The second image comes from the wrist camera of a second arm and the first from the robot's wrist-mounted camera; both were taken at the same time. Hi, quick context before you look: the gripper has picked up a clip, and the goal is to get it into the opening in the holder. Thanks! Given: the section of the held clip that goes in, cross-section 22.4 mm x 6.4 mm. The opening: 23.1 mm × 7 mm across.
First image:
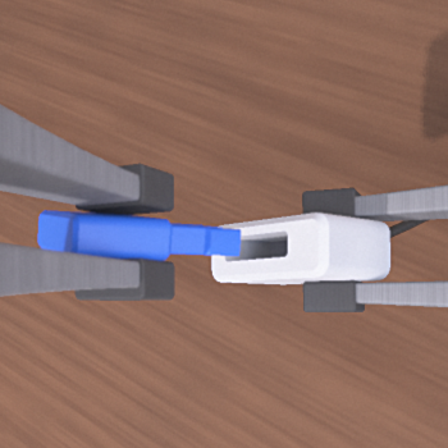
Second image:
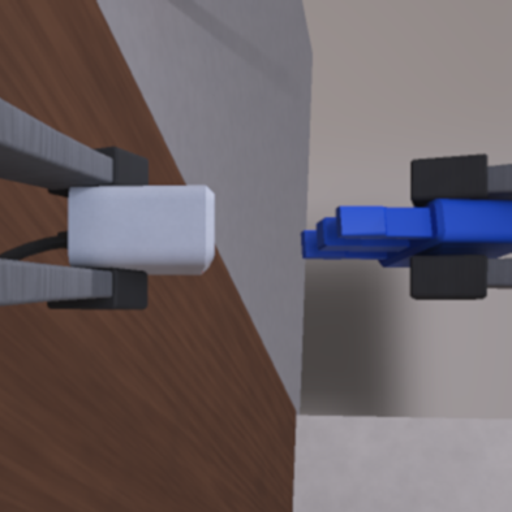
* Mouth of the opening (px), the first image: [254, 247]
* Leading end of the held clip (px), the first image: [218, 239]
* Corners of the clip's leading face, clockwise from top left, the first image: [199, 224], [241, 229], [239, 256], [197, 248]
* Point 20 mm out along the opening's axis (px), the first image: [203, 242]
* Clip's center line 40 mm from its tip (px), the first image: [67, 233]
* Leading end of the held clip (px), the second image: [320, 233]
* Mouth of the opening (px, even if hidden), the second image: [210, 239]
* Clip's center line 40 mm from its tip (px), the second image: [490, 236]
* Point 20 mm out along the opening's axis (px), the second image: [299, 238]
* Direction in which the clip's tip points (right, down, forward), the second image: [-0.99, 0.00, -0.13]
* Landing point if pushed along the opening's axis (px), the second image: [211, 234]
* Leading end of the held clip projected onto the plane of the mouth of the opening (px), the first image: [279, 245]
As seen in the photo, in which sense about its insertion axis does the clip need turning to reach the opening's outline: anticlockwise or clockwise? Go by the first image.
anticlockwise
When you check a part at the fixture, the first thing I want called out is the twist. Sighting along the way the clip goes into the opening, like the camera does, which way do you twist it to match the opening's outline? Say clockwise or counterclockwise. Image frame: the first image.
counterclockwise
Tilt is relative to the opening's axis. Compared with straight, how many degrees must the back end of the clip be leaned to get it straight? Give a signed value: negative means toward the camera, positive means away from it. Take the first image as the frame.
-14°
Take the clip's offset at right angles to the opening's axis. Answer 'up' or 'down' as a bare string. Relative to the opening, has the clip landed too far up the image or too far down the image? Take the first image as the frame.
up
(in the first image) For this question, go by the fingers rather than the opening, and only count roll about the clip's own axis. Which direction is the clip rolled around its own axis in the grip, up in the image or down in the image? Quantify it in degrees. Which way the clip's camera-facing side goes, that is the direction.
Down, 10 deg
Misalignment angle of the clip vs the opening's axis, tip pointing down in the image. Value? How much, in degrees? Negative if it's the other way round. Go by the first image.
-2
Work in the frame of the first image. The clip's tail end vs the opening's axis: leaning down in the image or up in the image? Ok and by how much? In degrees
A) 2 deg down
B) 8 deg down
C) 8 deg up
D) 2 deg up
A
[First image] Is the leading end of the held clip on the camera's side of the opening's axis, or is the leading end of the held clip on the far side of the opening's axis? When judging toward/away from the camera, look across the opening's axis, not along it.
Camera's side
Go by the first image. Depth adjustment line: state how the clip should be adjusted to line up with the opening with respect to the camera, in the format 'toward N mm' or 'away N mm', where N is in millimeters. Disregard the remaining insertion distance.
away 8.5 mm
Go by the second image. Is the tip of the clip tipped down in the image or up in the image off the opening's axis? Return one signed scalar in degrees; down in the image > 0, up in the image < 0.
-1
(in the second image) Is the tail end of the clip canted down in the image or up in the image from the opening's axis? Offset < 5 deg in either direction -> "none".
none
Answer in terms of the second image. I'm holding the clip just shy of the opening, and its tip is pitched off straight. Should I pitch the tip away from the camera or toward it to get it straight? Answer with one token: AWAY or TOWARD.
AWAY
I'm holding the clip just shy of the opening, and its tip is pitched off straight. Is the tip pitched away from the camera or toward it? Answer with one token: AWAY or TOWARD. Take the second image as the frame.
TOWARD
